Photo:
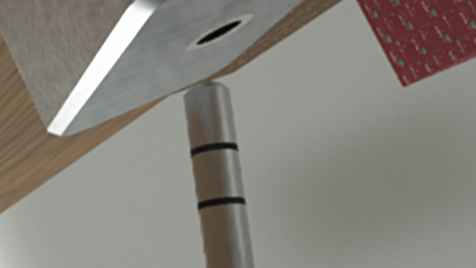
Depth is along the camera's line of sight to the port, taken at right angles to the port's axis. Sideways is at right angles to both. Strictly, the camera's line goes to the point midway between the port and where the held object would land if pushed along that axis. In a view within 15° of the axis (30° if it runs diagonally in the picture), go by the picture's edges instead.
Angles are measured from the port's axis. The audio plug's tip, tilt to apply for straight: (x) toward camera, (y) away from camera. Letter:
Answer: x
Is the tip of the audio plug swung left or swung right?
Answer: It's swung right.
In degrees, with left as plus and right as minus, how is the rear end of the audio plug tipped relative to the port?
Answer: +17°
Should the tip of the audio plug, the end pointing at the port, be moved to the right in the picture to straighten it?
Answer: No
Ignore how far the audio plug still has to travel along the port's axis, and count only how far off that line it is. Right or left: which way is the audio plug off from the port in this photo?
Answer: It's off to the left.
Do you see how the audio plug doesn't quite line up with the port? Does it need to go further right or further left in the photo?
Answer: It needs to go further right.
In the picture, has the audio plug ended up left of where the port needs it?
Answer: Yes
